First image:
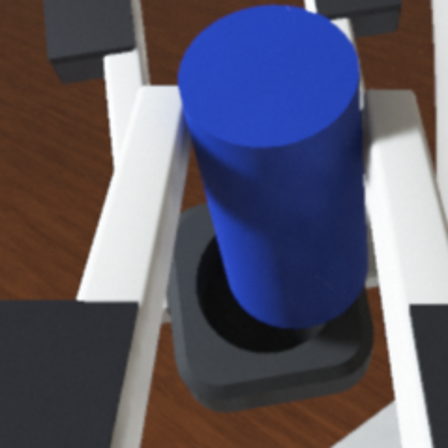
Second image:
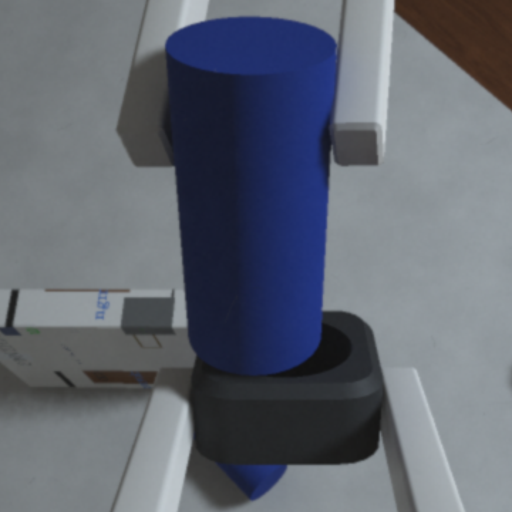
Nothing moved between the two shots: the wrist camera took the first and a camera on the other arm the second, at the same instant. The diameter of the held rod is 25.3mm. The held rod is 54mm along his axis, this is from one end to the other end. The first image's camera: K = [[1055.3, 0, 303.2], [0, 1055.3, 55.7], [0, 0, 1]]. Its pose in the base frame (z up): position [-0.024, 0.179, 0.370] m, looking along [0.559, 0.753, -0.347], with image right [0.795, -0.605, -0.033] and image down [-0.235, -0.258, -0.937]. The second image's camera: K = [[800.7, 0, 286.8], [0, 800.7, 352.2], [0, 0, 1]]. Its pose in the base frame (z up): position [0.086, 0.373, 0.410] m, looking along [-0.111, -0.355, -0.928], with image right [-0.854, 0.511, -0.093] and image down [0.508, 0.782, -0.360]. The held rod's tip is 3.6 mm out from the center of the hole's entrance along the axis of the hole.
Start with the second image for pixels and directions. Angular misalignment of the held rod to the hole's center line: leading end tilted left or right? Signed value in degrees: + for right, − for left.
-1
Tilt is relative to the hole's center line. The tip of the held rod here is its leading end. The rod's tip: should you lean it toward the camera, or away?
toward
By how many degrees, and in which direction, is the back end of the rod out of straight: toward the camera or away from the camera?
13°, toward the camera
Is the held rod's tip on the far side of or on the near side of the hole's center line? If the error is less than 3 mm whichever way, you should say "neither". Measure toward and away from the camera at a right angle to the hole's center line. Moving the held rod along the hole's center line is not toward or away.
neither
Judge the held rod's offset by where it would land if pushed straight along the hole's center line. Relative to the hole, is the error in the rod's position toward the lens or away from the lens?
Toward the lens
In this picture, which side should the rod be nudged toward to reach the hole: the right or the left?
It should be nudged toward the right.
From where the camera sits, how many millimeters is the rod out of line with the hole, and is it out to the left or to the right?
6 mm, to the left
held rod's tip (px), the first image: (297, 262)
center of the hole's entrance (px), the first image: (267, 280)
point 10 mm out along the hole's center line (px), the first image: (264, 264)
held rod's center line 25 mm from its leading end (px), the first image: (285, 186)
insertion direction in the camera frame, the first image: [0.02, 0.46, 0.89]
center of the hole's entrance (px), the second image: (285, 345)
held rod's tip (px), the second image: (254, 331)
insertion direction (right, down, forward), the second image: [0.00, 0.89, 0.45]
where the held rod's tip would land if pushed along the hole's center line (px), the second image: (255, 348)
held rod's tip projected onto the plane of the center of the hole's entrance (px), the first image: (298, 268)
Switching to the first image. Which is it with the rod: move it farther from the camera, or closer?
Move it closer to the camera, 1 mm.
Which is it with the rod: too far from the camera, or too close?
Too far from the camera, 1 mm.
